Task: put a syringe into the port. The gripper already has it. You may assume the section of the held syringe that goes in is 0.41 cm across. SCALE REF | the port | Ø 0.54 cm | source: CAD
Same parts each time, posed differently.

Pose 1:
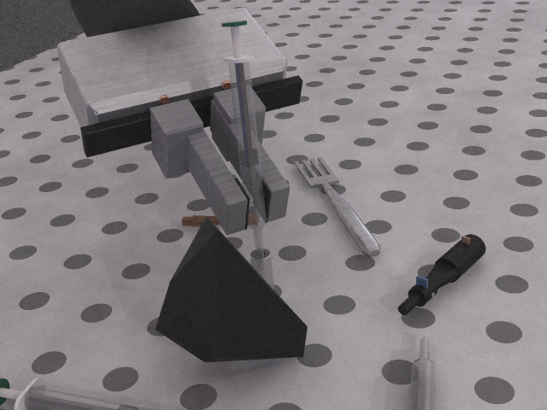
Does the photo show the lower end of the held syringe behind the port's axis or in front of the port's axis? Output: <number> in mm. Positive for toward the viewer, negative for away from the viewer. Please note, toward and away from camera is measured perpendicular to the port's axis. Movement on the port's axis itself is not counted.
4.0
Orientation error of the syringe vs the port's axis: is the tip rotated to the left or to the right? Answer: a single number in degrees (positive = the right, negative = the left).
0
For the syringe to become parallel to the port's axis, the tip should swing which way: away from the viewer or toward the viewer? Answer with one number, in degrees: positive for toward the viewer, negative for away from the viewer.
-11
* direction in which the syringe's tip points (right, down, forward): [0.10, 0.95, 0.30]
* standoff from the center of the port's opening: 0.5 mm

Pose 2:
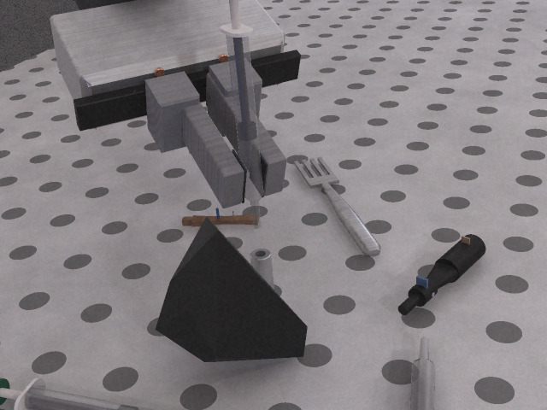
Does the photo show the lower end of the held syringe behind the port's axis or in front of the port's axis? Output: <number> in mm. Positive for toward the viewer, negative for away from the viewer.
0.3
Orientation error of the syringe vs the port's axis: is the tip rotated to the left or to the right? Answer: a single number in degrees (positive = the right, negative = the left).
0
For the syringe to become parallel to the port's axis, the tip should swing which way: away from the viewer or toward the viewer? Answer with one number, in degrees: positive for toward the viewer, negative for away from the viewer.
0
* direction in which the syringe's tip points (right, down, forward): [0.08, 0.88, 0.47]
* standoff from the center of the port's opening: 15.0 mm

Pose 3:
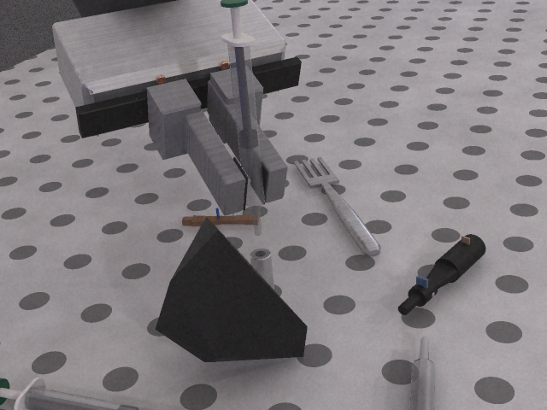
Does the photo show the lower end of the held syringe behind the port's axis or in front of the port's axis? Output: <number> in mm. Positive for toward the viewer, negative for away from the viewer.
0.0
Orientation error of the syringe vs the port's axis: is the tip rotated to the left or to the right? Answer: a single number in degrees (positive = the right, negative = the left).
0
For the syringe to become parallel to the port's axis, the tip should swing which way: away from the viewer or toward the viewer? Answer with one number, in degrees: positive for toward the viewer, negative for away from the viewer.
0
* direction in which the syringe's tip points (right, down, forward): [0.08, 0.88, 0.48]
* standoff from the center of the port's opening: 11.1 mm

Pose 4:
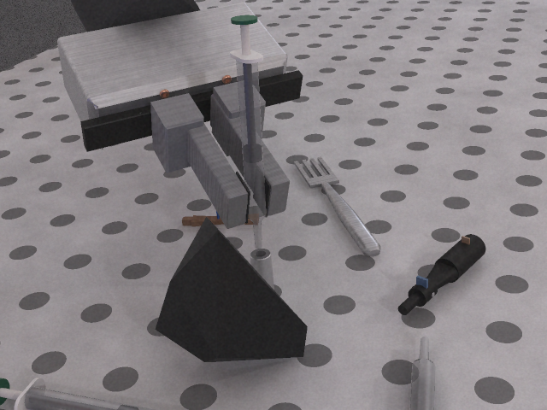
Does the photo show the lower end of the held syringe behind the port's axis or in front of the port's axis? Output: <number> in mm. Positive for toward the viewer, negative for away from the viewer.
-1.4
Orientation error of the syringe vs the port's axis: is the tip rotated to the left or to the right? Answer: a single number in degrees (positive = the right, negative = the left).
-2
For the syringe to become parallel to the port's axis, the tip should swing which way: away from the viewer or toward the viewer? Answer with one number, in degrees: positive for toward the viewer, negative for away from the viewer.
-1
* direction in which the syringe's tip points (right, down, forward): [0.04, 0.89, 0.46]
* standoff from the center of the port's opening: 3.0 mm
